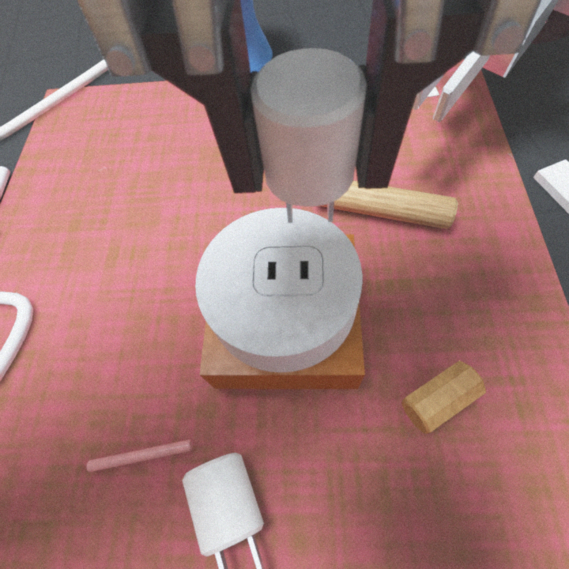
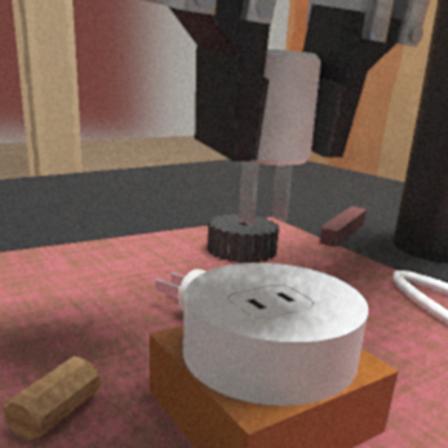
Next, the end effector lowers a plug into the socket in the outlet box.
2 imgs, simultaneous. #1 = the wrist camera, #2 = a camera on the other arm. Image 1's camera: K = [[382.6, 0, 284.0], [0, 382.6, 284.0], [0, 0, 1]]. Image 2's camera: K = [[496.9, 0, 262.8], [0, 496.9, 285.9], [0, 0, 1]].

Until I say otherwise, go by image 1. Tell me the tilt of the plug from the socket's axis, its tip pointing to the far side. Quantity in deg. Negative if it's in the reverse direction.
1

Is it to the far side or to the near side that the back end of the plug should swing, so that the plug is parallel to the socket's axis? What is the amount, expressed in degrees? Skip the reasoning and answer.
Far side, 1 degree

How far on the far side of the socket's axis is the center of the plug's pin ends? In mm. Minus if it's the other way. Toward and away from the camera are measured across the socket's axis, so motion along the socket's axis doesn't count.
2.6

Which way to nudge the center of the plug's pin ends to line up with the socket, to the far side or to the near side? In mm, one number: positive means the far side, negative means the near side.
-2.6
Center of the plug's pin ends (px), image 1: (310, 215)
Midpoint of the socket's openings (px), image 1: (288, 270)
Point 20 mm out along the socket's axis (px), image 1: (284, 242)
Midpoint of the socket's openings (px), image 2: (271, 300)
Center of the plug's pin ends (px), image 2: (263, 220)
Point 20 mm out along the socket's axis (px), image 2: (276, 246)
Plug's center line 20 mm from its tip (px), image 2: (268, 154)
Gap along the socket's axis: 30.6 mm
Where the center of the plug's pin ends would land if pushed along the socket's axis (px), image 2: (255, 309)
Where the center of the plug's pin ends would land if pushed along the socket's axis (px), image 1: (311, 262)
